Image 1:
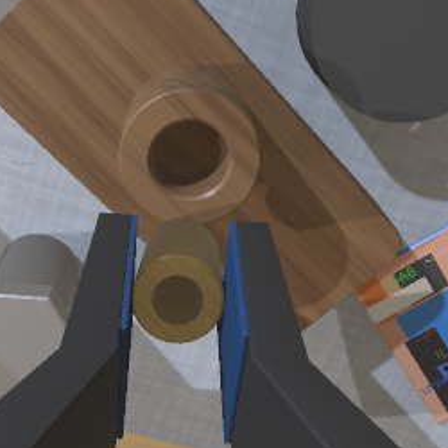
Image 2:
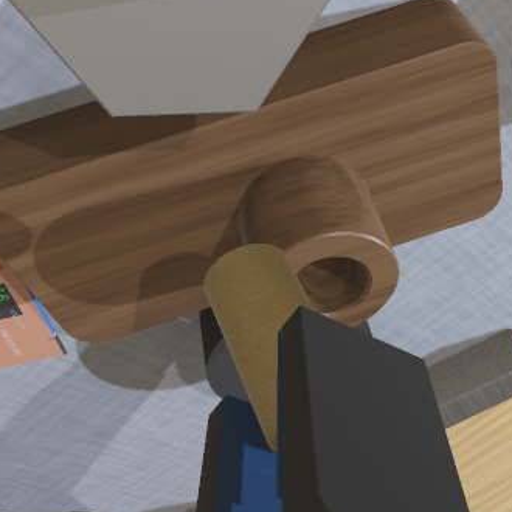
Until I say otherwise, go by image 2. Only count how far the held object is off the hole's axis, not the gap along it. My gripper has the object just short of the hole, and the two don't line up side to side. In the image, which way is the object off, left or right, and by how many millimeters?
Left, 13.4 mm
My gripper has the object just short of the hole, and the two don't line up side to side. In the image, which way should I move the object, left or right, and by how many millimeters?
Right, 13.4 mm
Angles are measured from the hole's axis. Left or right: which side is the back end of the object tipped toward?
Right
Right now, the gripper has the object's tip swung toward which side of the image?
Left
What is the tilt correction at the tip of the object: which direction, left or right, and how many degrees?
Right, 10°
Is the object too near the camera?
Yes
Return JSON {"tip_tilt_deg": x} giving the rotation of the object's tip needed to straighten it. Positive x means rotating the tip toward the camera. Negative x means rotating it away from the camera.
{"tip_tilt_deg": -5}
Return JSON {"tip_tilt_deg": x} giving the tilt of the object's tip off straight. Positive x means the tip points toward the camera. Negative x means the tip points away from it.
{"tip_tilt_deg": 5}
